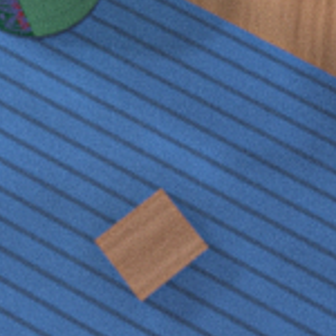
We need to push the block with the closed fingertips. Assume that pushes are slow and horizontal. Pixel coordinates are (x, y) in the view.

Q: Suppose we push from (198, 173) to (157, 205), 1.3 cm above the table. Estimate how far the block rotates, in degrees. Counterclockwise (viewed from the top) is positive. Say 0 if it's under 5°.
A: 29
